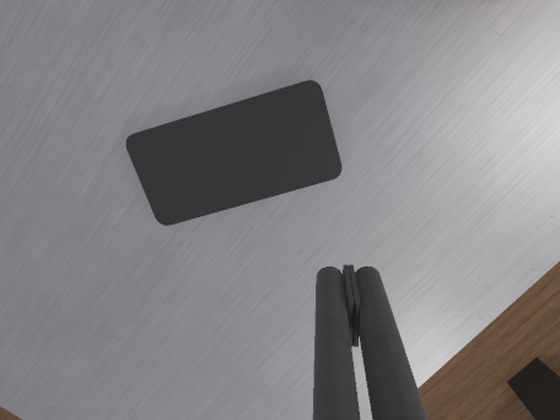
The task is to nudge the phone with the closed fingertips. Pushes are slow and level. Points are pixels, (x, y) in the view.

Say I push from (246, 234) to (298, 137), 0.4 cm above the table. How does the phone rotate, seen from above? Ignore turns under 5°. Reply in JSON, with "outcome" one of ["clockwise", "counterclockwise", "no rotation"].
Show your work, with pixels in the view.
In the view, it goes mostly up.
The center of mass is at (236, 156).
The push's line passes right of the center of mass.
Pushing up, right of the center of mass, turns it counterclockwise.
Answer: {"outcome": "counterclockwise"}
